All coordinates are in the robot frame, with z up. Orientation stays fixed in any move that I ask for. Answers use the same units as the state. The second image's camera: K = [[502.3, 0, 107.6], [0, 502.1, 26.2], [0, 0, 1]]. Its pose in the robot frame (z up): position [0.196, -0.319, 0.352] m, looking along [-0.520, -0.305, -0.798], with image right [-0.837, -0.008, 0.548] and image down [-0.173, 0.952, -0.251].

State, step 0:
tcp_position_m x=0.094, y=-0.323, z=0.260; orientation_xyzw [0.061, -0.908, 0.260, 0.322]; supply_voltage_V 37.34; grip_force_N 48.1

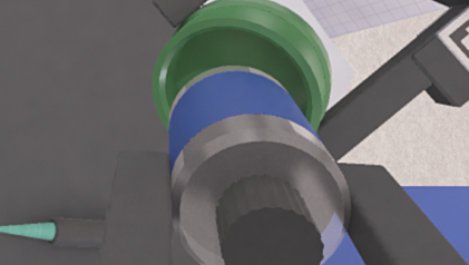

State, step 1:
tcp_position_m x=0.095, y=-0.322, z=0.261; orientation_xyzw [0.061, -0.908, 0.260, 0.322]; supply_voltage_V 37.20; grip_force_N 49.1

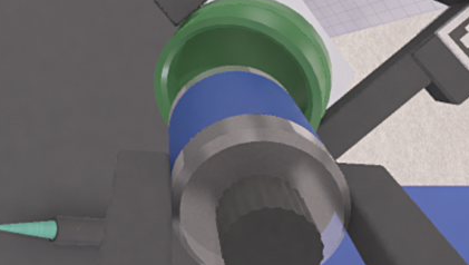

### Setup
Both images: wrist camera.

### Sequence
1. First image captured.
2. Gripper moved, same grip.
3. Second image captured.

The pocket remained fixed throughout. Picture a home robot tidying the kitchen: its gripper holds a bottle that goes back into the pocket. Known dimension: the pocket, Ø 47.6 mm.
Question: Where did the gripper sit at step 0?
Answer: x=0.094, y=-0.323, z=0.260
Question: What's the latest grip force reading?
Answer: 49.1 N
